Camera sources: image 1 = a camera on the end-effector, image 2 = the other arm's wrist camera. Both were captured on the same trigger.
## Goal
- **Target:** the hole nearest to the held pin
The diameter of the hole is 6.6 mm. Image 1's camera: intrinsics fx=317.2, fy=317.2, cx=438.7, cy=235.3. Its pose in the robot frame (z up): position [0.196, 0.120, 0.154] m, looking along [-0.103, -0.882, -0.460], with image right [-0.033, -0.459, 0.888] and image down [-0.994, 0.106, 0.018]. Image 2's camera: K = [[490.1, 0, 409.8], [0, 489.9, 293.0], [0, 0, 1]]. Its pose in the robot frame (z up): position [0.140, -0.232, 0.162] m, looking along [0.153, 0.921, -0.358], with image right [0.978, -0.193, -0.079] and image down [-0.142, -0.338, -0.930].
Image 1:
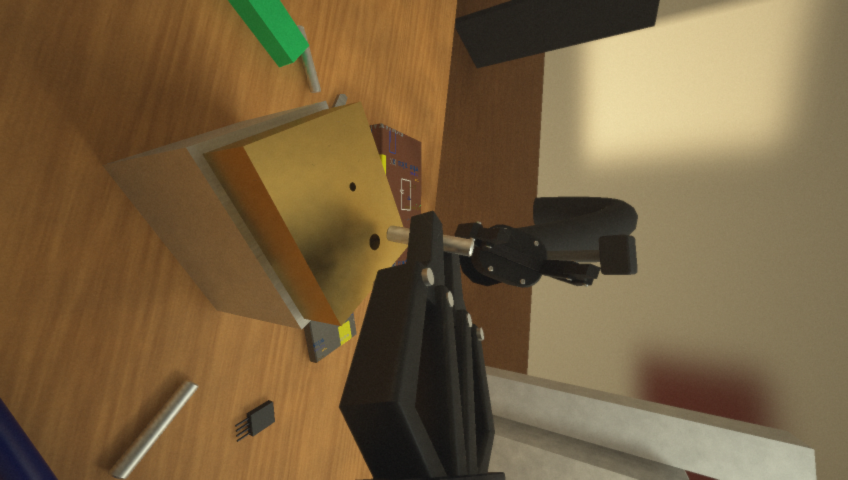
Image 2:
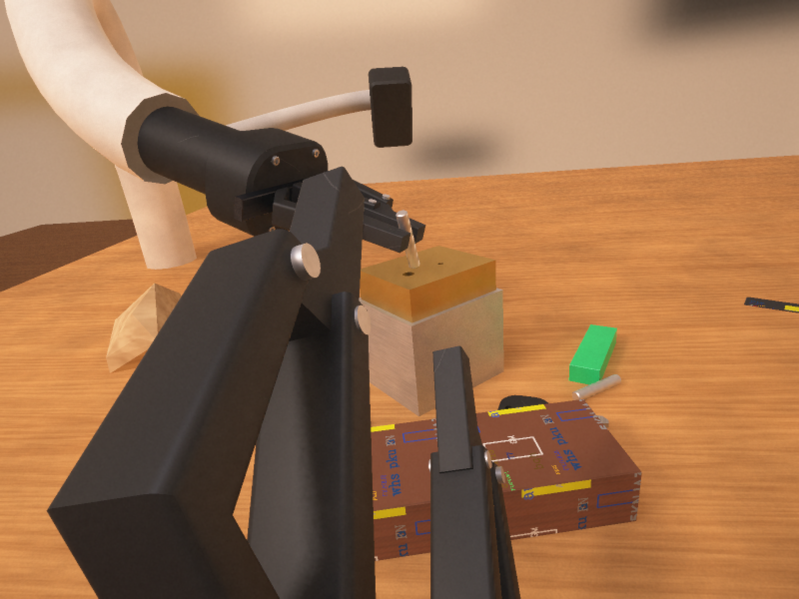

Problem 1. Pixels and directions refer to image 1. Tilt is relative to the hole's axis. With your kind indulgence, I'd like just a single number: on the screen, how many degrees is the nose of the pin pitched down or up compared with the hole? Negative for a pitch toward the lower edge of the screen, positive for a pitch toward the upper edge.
+9°
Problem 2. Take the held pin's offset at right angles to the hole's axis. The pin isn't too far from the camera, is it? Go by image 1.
Yes, it is.
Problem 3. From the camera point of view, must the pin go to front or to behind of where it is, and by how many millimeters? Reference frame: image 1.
To front, 2.2 mm
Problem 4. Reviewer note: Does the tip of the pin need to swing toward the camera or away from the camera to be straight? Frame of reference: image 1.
The tip needs to swing 15° away from the camera.
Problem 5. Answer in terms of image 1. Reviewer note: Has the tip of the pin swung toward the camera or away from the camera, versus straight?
The tip has swung 15° toward the camera.
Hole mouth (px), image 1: [374, 241]
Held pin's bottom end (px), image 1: [389, 232]
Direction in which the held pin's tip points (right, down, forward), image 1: [-0.96, -0.18, 0.21]
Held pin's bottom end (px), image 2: [414, 265]
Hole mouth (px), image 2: [408, 274]
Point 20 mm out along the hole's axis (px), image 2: [405, 239]
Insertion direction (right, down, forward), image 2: [0.08, 0.93, 0.36]
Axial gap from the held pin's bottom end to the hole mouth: 5.1 mm
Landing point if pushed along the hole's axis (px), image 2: [415, 274]
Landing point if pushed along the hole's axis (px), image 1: [378, 232]
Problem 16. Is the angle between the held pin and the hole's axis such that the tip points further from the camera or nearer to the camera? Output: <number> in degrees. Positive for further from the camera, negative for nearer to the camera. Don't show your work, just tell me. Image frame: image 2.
16
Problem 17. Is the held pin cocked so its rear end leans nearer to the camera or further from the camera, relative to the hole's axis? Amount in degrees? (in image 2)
Nearer, 16 degrees
